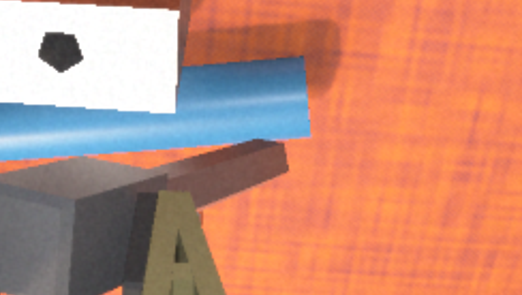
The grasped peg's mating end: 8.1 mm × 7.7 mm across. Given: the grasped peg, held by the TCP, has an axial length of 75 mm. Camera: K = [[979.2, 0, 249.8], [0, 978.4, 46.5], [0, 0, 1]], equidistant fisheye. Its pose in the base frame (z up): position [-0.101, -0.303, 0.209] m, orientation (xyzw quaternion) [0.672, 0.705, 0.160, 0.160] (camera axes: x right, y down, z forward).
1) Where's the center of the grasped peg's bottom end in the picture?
(268, 160)

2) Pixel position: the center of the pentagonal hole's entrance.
(60, 51)

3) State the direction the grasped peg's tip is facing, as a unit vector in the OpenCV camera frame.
[0.36, -0.01, 0.93]

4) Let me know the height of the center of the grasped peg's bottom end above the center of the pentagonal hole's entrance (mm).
23 mm

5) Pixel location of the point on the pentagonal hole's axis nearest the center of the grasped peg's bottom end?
(35, 111)

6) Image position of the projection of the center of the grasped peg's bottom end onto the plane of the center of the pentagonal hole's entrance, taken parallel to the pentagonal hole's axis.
(267, 95)

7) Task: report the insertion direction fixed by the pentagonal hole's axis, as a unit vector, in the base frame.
[0.00, 0.00, -1.00]

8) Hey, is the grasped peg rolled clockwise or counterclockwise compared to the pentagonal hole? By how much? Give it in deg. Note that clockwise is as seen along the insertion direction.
counterclockwise, 2°

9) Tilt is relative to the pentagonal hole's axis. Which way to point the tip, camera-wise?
Toward the camera.

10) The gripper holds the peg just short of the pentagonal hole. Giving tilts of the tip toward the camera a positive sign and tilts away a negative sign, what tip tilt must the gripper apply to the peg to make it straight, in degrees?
+21°

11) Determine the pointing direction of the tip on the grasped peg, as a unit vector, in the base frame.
[0.38, 0.37, -0.85]

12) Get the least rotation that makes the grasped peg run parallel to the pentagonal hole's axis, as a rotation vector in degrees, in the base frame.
[-22, 23, 0]

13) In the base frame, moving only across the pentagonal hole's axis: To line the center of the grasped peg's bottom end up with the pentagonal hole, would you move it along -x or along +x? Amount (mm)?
-x, 7 mm

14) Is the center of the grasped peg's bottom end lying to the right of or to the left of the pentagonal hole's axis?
right

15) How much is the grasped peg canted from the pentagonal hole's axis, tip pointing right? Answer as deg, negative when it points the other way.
+25

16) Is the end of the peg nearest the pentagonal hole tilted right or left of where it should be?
right
